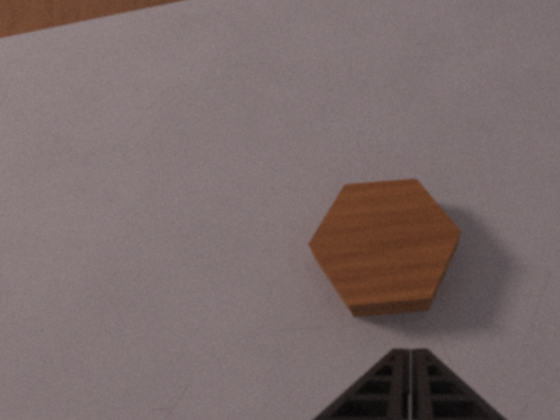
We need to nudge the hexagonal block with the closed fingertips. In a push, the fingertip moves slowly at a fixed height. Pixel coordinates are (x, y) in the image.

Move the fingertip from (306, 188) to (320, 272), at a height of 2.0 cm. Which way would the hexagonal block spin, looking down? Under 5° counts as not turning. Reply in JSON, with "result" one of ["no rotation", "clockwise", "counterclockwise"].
{"result": "counterclockwise"}
